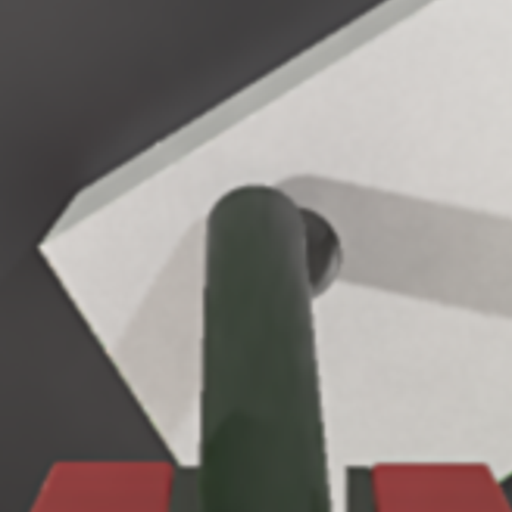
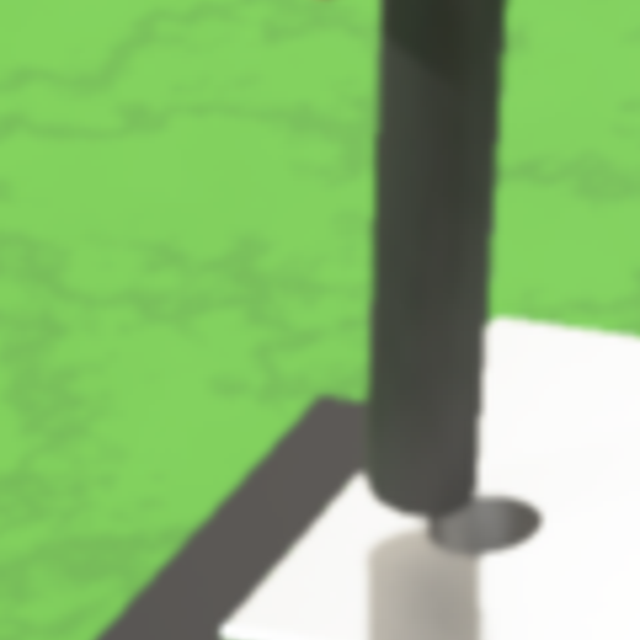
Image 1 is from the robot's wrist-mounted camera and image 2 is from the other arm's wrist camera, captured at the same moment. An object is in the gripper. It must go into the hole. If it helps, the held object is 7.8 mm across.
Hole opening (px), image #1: (291, 255)
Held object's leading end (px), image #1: (254, 229)
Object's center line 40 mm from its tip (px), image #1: (264, 501)
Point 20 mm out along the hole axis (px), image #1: (296, 303)
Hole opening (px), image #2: (485, 524)
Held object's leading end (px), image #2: (422, 480)
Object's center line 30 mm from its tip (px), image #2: (438, 122)
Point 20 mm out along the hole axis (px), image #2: (452, 261)
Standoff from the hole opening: 3.5 mm
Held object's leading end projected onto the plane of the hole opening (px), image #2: (428, 524)
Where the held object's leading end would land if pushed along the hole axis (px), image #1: (254, 223)
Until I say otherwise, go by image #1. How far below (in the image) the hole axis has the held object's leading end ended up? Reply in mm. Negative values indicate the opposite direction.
-2.7
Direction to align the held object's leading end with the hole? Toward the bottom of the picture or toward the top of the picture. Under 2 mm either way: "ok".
Down
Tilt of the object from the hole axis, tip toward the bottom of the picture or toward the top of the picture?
Up
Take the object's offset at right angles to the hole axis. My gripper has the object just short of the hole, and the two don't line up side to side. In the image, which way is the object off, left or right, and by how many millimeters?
Left, 3.0 mm
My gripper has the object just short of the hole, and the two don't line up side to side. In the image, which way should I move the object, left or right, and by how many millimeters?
Right, 3.0 mm
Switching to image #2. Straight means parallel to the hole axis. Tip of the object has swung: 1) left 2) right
1
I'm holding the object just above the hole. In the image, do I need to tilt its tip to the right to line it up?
Yes
